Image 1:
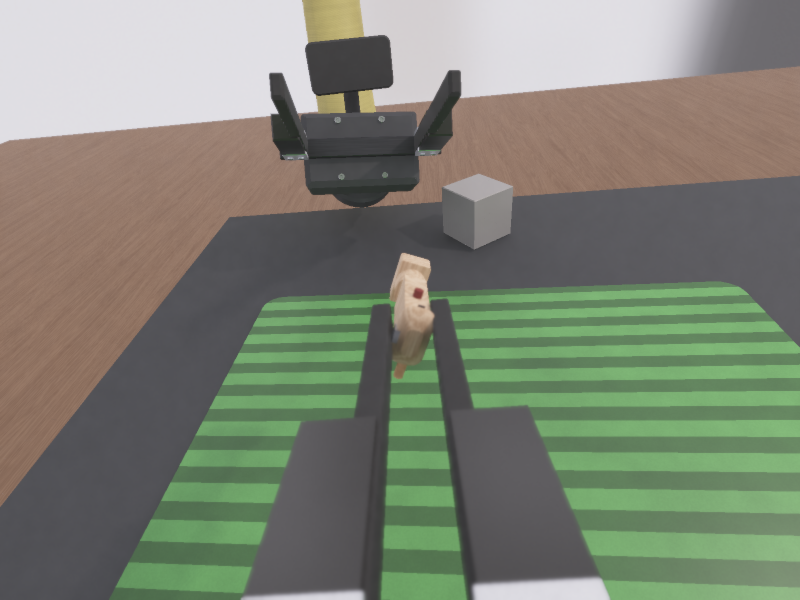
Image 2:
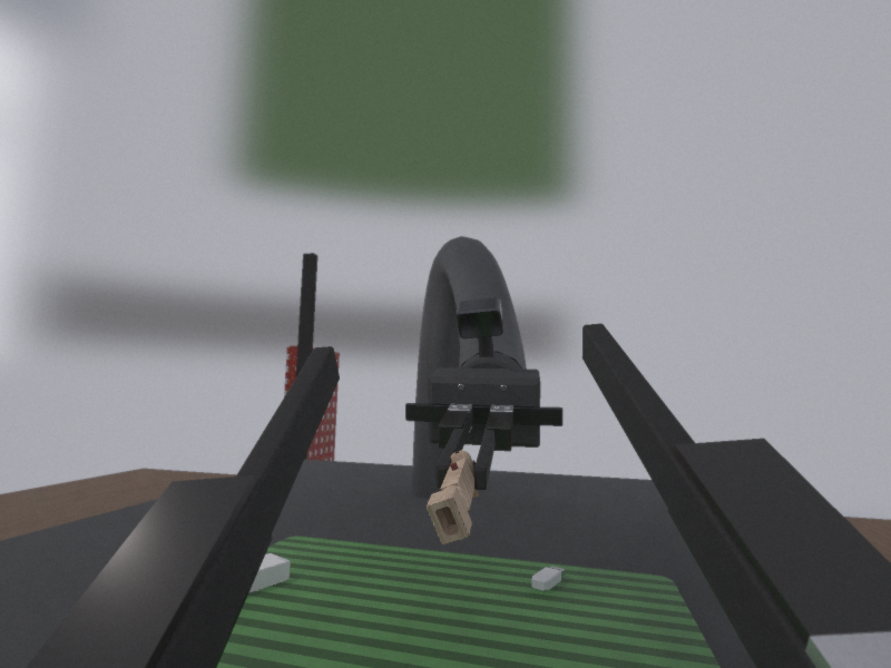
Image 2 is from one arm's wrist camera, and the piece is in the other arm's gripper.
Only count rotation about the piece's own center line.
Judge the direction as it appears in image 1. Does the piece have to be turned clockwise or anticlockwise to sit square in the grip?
Anticlockwise
